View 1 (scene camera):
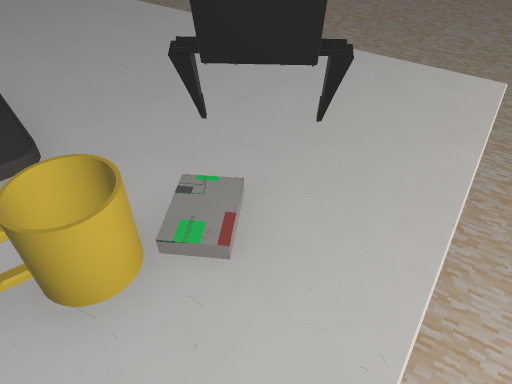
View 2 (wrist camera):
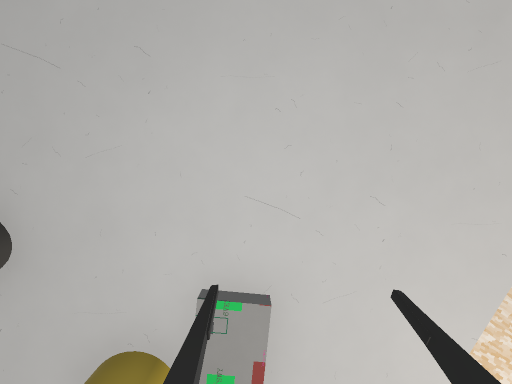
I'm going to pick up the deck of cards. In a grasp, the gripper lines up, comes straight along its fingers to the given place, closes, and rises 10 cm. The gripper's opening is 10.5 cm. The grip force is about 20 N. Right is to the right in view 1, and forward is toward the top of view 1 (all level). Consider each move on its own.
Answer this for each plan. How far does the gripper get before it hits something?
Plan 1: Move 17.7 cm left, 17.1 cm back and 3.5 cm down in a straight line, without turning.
About 10.1 cm
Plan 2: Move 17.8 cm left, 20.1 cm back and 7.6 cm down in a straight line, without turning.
About 9.4 cm
